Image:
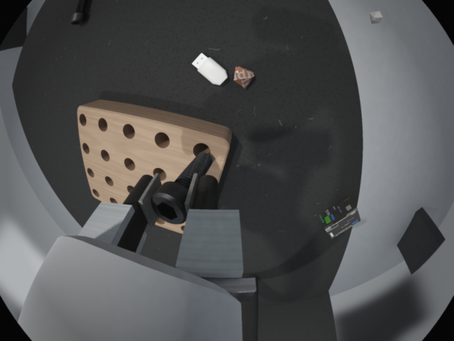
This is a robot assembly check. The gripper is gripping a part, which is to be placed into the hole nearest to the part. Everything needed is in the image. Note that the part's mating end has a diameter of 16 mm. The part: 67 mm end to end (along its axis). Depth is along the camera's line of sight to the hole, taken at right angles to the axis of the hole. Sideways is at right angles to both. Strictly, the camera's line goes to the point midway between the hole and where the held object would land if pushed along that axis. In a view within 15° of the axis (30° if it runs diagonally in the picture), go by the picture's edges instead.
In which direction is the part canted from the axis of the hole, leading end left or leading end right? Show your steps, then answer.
Leading end at [204, 159]
50 mm back along its center line: [179, 193]
If it were straight, that would be at [188, 195]
The difference has a component of 9.0 px left
At about 1.54 px/mm, that's 9.0 / 1.54 = 5.8 mm
Its rear end leans asin(5.8 / 50) = 7° that way, so its leading end points right
Answer: right
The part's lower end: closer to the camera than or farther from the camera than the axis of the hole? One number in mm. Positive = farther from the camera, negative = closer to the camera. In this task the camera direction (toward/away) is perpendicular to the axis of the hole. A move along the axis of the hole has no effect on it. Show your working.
Leading end at [204, 159], hole at [201, 151]
Gap along the axis ≈ 3.4 mm
Pushed straight in, it lands at [205, 158]
Its miss has a component of 4.2 px farther from the camera
Scale that way ≈ 0.97 px/mm
Offset = 4.2 / 0.97 = 4.3 mm
Answer: 4.3
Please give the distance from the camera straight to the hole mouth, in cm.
14.6 cm
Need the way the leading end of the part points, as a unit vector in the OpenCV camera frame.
[0.22, -0.49, 0.84]
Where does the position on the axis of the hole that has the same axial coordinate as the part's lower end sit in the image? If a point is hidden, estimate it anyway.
[200, 153]
